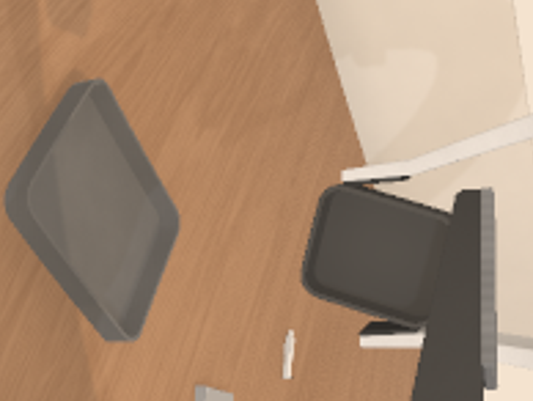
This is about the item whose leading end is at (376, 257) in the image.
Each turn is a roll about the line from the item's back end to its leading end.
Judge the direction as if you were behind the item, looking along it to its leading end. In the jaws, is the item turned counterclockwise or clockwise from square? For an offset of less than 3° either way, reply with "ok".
Counterclockwise
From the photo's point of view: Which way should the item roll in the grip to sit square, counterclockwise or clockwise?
Counterclockwise
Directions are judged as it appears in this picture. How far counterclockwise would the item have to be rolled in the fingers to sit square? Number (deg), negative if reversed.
21.2
